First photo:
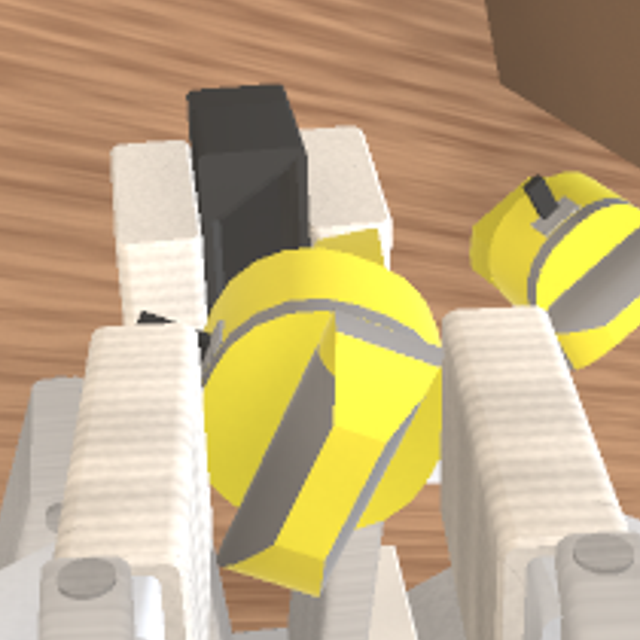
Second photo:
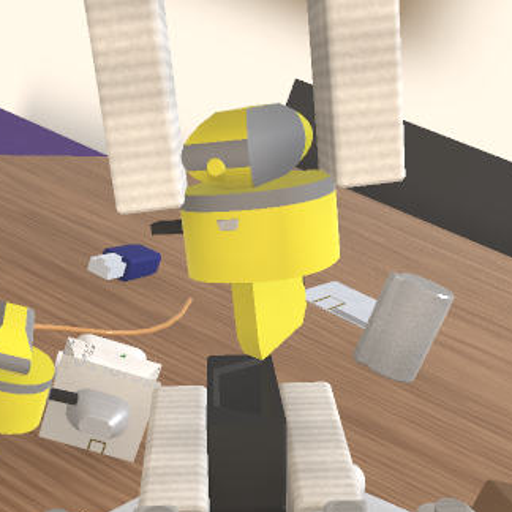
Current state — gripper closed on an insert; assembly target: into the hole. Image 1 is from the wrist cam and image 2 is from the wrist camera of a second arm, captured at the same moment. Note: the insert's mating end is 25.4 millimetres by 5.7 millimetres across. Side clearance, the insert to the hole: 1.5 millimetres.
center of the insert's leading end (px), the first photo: (311, 297)
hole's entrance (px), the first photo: (259, 289)
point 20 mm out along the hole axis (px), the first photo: (277, 368)
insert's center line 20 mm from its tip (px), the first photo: (318, 382)
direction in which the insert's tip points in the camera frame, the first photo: [-0.02, -0.47, 0.88]
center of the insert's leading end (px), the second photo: (271, 340)
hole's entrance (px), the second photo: (242, 385)
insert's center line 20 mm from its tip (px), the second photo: (260, 233)
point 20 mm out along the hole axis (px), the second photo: (240, 279)
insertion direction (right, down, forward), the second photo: [0.03, 0.94, 0.33]
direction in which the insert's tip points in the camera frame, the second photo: [0.12, 0.93, 0.34]
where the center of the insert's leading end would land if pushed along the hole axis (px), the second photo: (271, 380)
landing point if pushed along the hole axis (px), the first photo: (303, 269)
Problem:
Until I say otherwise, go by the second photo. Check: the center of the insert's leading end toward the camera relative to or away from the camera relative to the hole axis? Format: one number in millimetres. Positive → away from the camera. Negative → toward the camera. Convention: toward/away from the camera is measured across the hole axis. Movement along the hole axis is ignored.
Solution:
2.6
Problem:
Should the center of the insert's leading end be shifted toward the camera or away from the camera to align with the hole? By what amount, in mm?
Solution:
toward, 2.6 mm
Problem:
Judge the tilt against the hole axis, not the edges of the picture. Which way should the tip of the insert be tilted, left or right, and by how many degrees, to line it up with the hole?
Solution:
Left, 5.0 degrees
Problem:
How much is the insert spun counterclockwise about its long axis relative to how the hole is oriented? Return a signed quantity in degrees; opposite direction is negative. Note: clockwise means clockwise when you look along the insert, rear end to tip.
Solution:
-24.7
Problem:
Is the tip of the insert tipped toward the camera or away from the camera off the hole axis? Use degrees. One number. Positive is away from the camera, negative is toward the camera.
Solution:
0.6
